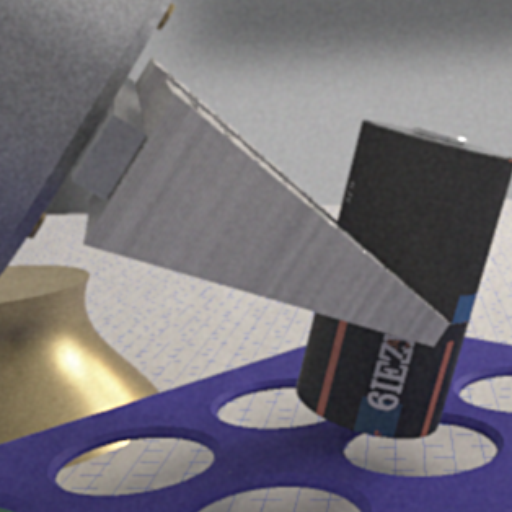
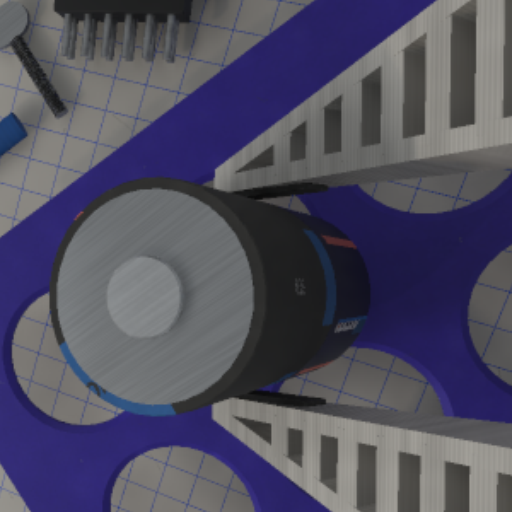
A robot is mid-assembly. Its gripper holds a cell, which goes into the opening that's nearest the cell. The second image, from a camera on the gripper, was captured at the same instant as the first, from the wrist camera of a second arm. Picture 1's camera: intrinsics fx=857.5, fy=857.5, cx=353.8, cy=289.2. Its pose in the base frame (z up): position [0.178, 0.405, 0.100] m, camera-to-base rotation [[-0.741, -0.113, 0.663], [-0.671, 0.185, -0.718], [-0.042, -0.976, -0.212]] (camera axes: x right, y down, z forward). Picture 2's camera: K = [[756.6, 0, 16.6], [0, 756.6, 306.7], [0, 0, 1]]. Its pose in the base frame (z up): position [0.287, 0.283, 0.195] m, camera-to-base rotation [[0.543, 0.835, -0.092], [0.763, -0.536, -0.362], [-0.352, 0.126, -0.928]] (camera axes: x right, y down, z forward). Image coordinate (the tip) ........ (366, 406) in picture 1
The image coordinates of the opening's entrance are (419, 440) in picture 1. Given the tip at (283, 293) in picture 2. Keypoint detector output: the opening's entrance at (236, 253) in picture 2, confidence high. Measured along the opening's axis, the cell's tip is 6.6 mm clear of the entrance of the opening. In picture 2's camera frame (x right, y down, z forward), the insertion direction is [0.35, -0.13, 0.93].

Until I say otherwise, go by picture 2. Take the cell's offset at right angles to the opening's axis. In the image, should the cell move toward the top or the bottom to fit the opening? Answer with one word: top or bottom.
top
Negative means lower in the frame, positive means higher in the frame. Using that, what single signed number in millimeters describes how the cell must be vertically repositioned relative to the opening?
+7.4 mm
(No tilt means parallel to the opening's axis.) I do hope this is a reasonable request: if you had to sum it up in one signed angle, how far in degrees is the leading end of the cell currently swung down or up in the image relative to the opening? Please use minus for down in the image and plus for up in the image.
-5°
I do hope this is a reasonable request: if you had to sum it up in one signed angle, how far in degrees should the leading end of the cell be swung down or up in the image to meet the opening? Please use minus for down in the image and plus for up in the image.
+5°
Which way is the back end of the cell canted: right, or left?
It's canted left.
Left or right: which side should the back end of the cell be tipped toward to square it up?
Right
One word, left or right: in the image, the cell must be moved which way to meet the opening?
left
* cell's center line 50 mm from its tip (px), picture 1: (425, 190)
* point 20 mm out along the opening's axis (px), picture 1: (417, 353)
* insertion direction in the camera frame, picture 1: [0.04, 0.98, 0.21]
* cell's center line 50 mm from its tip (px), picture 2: (180, 296)
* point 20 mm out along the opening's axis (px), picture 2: (227, 260)
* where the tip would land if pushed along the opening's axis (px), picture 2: (283, 290)
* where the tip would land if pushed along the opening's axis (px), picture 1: (368, 433)
